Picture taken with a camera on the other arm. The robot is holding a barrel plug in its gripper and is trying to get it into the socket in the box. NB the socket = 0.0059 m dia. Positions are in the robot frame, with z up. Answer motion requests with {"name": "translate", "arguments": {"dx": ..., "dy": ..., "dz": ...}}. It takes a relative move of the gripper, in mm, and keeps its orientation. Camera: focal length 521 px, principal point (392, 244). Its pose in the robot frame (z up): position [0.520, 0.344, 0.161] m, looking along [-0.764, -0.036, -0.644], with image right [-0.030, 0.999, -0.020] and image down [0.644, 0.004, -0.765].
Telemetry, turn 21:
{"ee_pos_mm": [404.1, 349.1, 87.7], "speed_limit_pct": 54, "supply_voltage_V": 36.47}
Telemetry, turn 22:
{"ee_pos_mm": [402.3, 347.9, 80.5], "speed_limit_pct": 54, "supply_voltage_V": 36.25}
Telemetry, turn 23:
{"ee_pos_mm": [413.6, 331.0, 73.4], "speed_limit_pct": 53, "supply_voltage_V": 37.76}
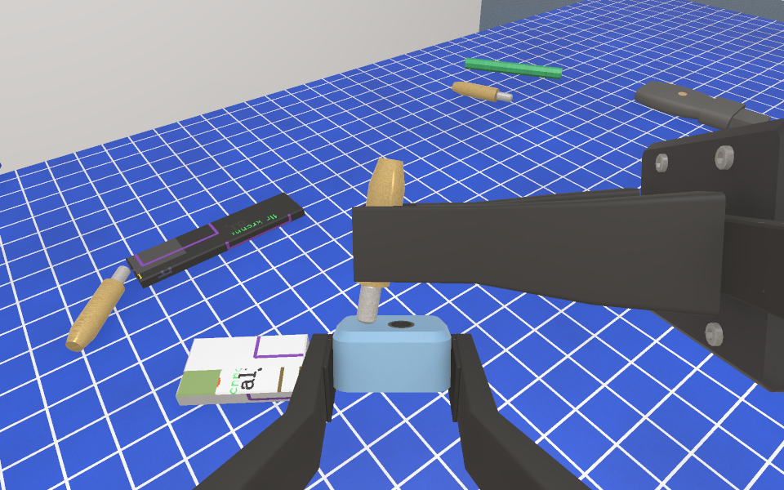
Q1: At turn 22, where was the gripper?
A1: [402.3, 347.9, 80.5]

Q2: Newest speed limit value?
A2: 53%

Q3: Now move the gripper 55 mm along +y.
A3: {"name": "translate", "arguments": {"dx": 0.0, "dy": 55.0, "dz": 0.0}}

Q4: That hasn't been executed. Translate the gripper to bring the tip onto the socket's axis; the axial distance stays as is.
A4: {"name": "translate", "arguments": {"dx": -3.8, "dy": 9.5, "dz": -2.5}}
